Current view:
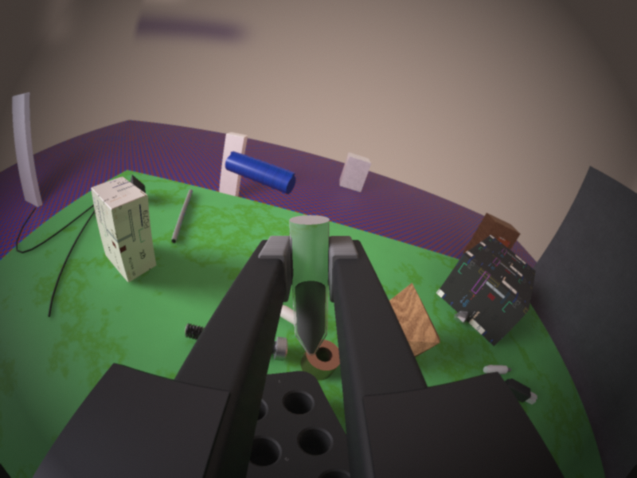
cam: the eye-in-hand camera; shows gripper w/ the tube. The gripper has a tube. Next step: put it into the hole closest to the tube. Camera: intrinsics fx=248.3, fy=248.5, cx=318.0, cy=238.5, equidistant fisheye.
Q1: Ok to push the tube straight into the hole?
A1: No. Swing the tube's back end 10 degrees right, pivoting on its tip. Move the tube 1 mm left and 2 mm away from the camera. Then guide it straight in.
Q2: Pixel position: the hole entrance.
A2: [298, 402]
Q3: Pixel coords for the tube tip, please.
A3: [311, 353]
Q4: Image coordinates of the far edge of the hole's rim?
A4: [300, 391]
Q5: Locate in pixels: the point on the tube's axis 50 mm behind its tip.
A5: [309, 239]
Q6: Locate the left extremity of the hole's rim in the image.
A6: [284, 398]
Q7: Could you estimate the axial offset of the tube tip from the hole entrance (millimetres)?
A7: 40 mm
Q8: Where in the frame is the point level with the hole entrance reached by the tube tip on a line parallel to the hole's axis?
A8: [299, 404]
